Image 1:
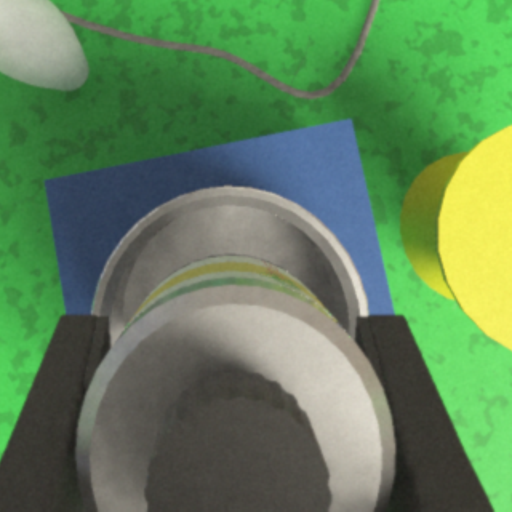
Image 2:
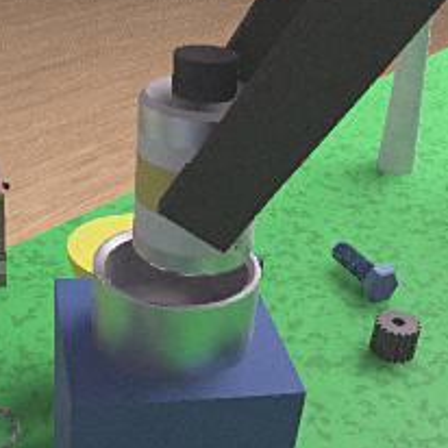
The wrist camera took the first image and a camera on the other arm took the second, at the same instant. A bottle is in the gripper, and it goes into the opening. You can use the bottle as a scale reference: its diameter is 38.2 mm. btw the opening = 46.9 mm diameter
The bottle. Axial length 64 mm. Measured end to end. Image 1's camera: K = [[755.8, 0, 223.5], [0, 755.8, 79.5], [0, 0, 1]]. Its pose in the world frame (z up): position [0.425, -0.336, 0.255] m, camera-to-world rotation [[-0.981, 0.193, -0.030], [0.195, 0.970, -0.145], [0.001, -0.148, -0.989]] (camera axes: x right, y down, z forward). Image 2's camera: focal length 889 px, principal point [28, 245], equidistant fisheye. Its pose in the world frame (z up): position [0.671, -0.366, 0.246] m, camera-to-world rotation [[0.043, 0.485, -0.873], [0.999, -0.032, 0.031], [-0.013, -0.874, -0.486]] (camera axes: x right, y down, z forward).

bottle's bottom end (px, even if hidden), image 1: [230, 357]

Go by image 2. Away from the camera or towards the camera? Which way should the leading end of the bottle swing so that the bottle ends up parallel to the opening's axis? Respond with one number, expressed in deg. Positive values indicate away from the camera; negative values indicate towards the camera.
0

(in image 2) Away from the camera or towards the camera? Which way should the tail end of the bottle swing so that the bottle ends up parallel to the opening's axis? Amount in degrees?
0°
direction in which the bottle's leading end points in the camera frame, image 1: [0.00, 0.15, 0.99]
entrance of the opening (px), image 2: [177, 262]
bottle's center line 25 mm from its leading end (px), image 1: [232, 393]
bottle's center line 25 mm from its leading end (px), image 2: [197, 177]
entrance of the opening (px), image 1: [230, 328]
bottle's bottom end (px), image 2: [191, 249]
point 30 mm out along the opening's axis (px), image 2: [183, 177]
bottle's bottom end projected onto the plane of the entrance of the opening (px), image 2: [190, 263]

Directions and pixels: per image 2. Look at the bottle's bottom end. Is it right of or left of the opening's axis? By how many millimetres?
4.3 mm right

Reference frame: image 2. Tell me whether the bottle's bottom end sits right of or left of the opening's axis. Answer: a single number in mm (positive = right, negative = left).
4.3
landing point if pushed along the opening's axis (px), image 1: [230, 352]
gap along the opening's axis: 5.2 mm
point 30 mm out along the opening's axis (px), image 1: [231, 363]

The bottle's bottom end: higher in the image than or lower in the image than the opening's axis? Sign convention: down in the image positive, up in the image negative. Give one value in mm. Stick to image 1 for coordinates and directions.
4.4

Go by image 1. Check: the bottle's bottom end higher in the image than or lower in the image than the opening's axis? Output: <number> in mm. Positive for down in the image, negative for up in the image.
4.4
